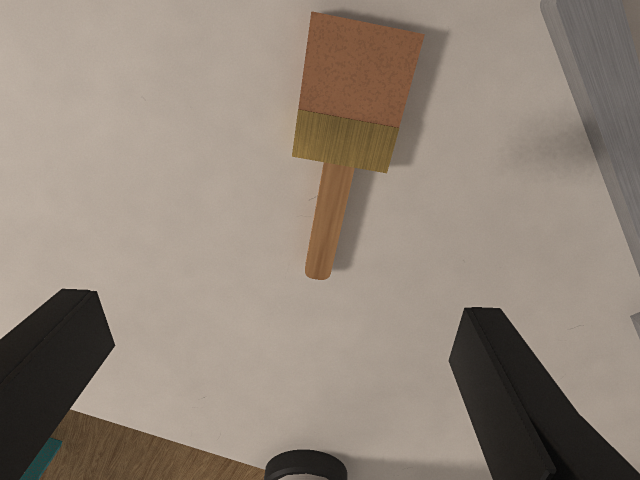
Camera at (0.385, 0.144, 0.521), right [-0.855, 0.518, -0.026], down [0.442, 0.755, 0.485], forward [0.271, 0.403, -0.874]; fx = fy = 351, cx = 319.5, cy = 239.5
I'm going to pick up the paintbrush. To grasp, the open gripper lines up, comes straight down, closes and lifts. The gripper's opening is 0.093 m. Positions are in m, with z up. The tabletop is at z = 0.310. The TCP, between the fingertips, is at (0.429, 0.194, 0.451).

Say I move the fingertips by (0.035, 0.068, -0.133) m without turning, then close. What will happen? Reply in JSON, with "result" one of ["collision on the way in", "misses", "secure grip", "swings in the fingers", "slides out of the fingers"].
{"result": "secure grip"}
